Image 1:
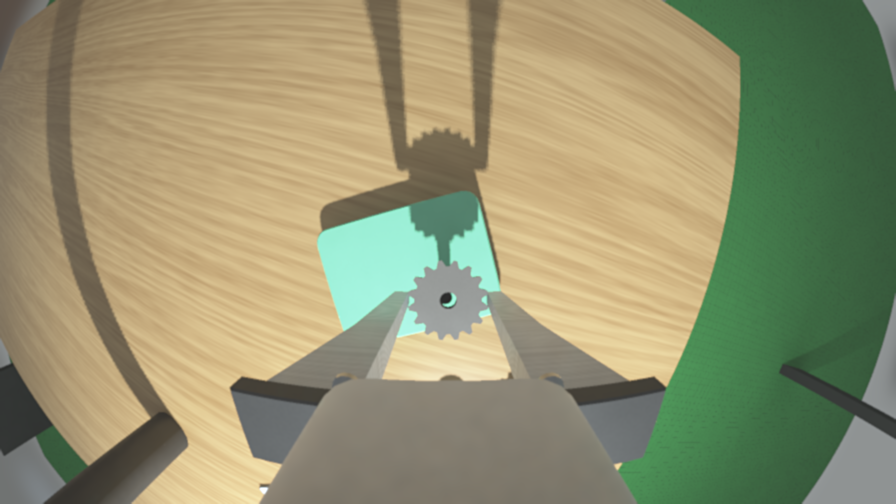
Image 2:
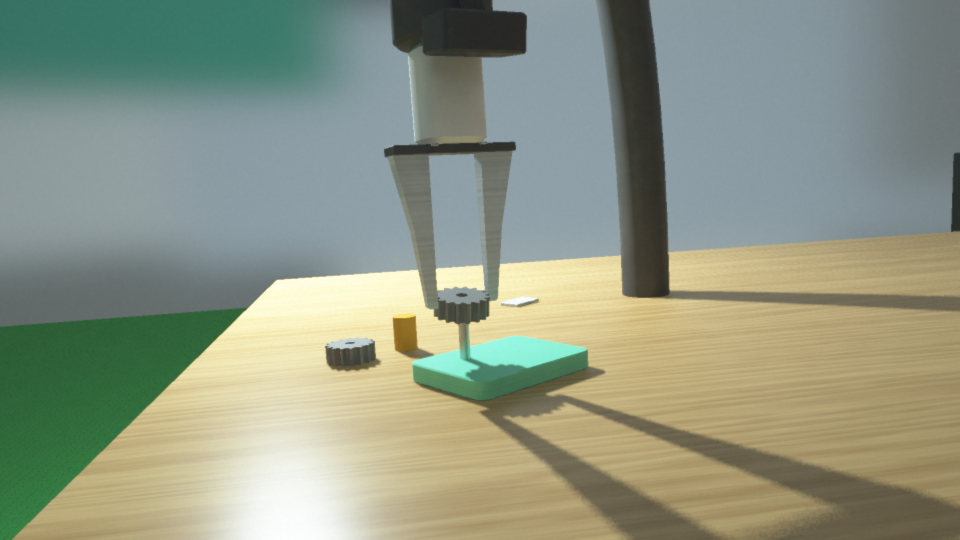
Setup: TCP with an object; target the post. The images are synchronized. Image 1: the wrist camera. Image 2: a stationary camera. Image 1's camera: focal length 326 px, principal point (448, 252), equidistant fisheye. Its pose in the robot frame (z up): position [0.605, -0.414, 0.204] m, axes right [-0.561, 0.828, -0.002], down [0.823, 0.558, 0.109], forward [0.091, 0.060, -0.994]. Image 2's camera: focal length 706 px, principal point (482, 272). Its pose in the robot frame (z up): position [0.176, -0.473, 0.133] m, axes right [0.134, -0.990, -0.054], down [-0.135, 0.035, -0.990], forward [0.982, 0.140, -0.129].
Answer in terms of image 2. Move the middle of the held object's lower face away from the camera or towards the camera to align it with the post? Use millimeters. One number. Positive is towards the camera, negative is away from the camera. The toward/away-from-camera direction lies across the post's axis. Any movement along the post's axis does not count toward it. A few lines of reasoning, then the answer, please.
Image 2: leading end at (461, 314), post at (463, 319)
Image 1: leading end at (448, 298), post at (445, 297)
Let g be the gap along the axis, d the offset away from image 2's camera, and s the offset to the right in image 2
s ≈ -1.1 mm
In image 2 it looks 3.2 mm out along the axis: 0.98 g + 0.19 d = 3.2
In image 1 it looks 0.4 mm out along the axis: 0.25 g + 0.9 d - 0.36 s = 0.4
Solving: g = 3.5 mm, d = -1.0 mm
Final answer: -1.0
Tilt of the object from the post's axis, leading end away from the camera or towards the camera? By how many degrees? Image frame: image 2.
9° away
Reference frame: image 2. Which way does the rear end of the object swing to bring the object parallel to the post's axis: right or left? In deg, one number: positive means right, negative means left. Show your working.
Leading end at (461, 314)
10 mm back along its center line: (461, 300)
If it were straight, that would be at (460, 299)
The difference has a component of 1.1 px right
At about 1.49 px/mm, that's 1.1 / 1.49 = 0.7 mm
Its rear end leans asin(0.7 / 10) = 4° that way, so its leading end points left
Final answer: -4
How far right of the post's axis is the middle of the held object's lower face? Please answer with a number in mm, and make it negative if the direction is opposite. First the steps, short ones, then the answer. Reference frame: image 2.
Leading end at (461, 314), post at (463, 319)
Gap along the axis ≈ 3.5 mm
Pushed straight on, it lands at (461, 319)
Its miss has a component of 1.6 px left
Scale that way ≈ 1.48 px/mm
Offset = 1.6 / 1.48 = 1.1 mm
Final answer: -1.1
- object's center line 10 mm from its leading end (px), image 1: (448, 300)
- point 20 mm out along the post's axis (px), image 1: (445, 308)
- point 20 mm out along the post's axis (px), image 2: (461, 290)
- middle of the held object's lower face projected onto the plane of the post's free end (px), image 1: (448, 296)
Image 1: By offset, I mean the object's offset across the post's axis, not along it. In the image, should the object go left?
Yes
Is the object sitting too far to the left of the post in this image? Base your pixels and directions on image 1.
No
